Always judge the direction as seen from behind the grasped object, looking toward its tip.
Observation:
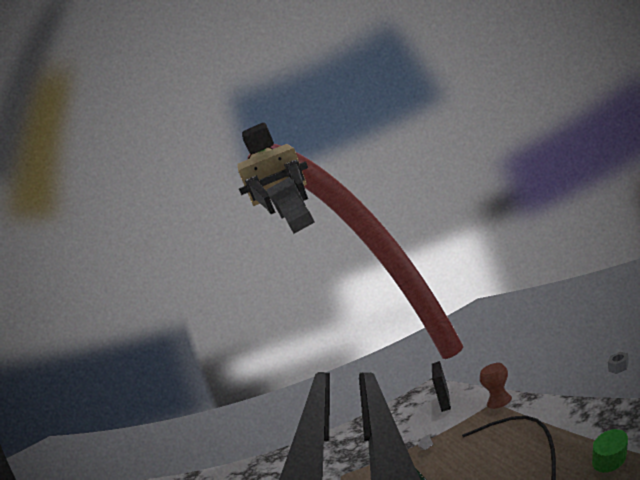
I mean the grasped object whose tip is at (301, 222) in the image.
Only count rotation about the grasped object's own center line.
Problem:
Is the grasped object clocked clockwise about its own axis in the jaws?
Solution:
Yes
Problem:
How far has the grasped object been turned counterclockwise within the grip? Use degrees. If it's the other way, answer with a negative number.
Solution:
-6.6
